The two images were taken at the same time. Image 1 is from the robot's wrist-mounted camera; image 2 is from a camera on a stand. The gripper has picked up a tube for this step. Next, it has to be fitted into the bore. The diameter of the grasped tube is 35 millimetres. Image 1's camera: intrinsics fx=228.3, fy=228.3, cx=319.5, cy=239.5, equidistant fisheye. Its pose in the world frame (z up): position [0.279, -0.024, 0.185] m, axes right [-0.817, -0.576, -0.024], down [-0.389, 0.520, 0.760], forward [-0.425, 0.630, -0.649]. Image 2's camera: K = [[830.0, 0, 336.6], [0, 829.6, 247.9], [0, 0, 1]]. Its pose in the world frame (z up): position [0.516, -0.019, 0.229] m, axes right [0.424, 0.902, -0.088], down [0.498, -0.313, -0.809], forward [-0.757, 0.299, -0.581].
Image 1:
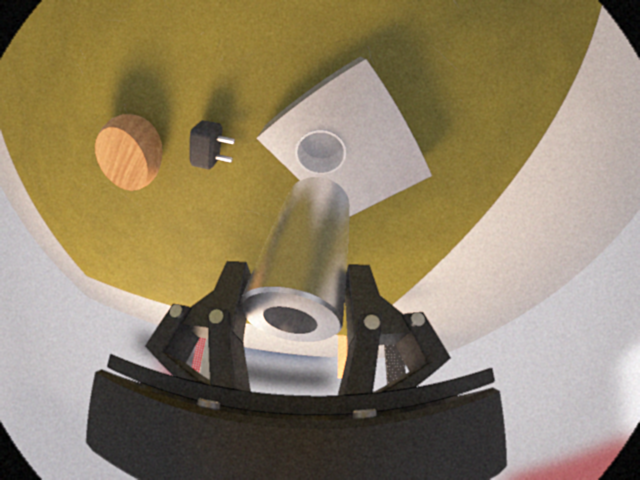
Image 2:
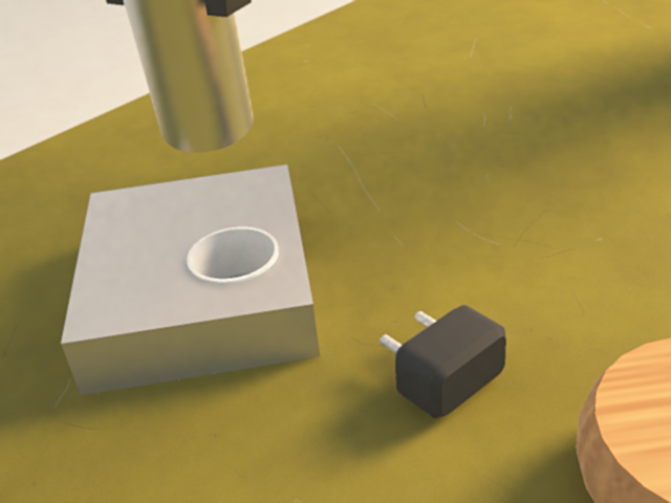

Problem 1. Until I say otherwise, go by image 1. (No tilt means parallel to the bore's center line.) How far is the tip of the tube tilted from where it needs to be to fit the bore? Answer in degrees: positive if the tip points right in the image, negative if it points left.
+6°
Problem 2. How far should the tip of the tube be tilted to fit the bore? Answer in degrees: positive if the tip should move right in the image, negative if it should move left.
-6°
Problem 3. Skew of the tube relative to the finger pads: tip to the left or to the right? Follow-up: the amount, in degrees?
Right, 8 degrees
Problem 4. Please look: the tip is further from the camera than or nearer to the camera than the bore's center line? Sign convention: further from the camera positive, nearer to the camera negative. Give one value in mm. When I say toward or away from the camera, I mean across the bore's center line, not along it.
0.1
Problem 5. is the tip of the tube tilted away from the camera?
yes
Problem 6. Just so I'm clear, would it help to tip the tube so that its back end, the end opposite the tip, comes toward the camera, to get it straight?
No
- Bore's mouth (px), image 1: (320, 153)
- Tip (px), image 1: (317, 205)
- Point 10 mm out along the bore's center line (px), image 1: (320, 159)
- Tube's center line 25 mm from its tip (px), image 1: (310, 234)
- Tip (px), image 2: (207, 122)
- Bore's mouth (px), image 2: (232, 252)
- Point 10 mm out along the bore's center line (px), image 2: (228, 233)
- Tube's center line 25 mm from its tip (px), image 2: (194, 66)
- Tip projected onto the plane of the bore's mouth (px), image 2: (232, 252)
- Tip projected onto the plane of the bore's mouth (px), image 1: (320, 153)
